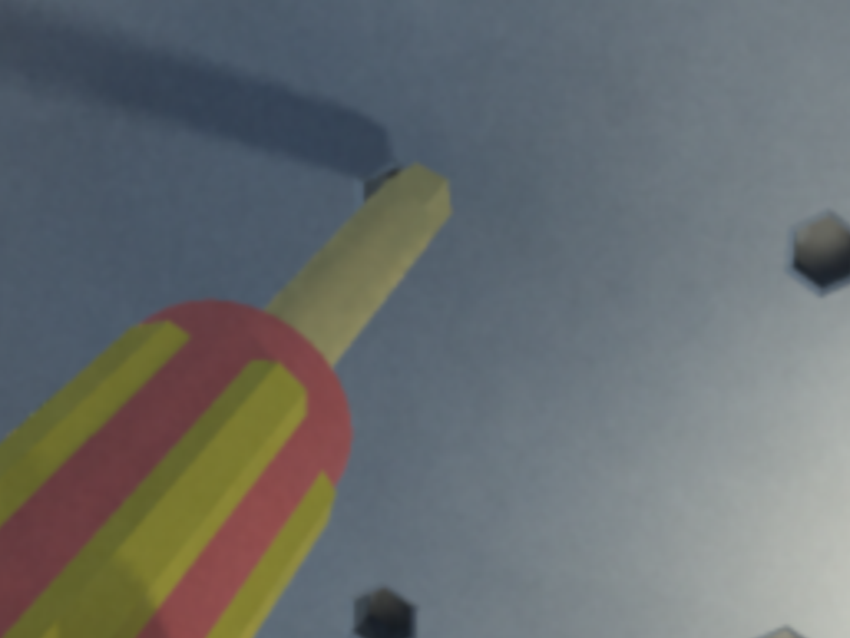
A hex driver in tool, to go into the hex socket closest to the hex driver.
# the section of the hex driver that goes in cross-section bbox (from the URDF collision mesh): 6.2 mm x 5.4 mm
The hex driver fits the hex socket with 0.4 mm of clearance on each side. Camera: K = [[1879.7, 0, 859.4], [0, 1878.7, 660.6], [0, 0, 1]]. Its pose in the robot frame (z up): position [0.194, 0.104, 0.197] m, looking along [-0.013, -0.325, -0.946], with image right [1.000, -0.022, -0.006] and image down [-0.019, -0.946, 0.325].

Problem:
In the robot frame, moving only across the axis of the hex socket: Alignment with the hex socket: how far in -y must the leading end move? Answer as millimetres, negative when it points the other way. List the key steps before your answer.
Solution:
Move right ≈ -4.9 mm, along [1.00, -0.02, 0.00]
Move down in the image ≈ 1.7 mm, along [-0.02, -1.00, 0.00]
y: -4.9 × -0.02 + 1.7 × -1.0 = -1.6 mm
Final answer: 1.6
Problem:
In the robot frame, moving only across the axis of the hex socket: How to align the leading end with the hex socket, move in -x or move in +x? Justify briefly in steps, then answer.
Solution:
Move right ≈ -4.9 mm, along [1.00, -0.02, 0.00]
Move down in the image ≈ 1.7 mm, along [-0.02, -1.00, 0.00]
x: -4.9 × 1.0 + 1.7 × -0.02 = -4.9 mm
Final answer: -x
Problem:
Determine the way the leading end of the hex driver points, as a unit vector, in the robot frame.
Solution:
[0.02, 0.17, -0.99]
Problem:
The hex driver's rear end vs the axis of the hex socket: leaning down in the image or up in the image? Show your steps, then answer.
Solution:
Leading end at [421, 195]
50 mm back along its center line: [257, 386]
If it were straight, that would be at [250, 263]
The difference has a component of 124.9 px down in the image
At about 14.97 px/mm, that's 124.9 / 14.97 = 8.3 mm
Its rear end leans asin(8.3 / 50) = 10° that way, so its leading end points up in the image
Final answer: Down
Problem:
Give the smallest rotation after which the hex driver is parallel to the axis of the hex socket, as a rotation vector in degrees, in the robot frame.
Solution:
[-10, 1, 0]
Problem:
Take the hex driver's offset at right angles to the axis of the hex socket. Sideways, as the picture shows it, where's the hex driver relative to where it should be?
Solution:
Too far right
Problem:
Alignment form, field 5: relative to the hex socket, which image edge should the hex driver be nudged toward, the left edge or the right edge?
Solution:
Left edge
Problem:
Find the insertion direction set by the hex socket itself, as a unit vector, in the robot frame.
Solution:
[0.00, 0.00, -1.00]
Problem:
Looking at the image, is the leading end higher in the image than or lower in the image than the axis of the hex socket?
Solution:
Higher
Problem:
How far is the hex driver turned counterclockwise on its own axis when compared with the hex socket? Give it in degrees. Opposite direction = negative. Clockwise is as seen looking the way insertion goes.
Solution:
7
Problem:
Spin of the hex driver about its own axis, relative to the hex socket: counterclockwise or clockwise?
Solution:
Counterclockwise
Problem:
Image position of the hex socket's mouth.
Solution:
[392, 205]
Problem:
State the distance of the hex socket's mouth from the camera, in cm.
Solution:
19.2 cm
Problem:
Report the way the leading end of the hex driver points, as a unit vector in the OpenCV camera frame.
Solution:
[0.02, -0.48, 0.88]
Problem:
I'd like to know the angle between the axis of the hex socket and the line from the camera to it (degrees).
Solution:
15 degrees
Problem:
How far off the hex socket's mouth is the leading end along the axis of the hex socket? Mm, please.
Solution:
Can't tell exactly when looking along the axis: probably 4 to 24 mm. A look from the side would help.
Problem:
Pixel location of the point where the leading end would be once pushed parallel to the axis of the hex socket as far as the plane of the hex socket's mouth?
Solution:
[442, 186]
